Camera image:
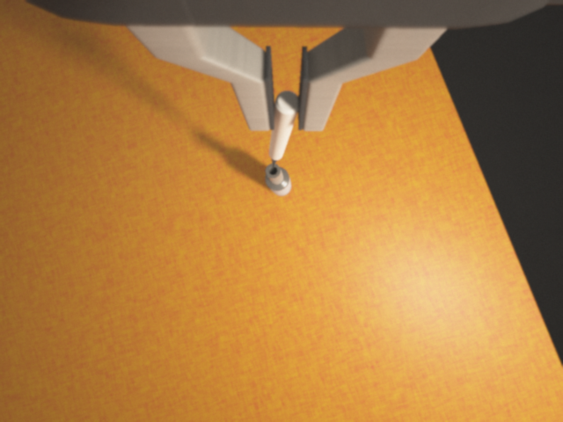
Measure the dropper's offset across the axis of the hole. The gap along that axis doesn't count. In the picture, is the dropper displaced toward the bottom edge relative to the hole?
No
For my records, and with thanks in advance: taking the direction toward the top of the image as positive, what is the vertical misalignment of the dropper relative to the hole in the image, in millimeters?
+4 mm
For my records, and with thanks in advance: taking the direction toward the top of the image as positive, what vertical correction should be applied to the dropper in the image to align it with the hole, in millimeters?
-4 mm
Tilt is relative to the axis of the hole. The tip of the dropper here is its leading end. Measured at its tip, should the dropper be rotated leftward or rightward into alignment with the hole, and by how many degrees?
Rightward, 9°
